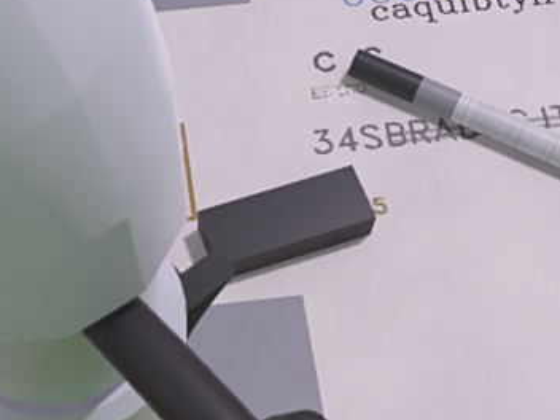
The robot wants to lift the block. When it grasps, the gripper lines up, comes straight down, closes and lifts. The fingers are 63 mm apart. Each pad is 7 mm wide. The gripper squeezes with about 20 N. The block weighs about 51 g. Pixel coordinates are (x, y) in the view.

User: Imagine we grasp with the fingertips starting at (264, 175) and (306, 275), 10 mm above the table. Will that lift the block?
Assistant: Yes.
